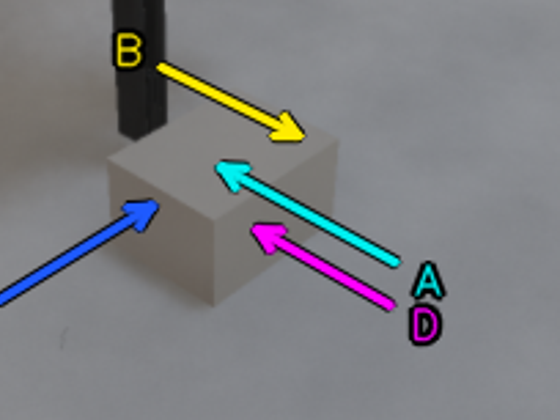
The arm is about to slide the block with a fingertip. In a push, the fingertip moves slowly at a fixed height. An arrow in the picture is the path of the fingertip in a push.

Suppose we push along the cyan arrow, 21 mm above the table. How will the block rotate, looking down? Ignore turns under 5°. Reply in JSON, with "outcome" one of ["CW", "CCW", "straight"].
{"outcome": "straight"}
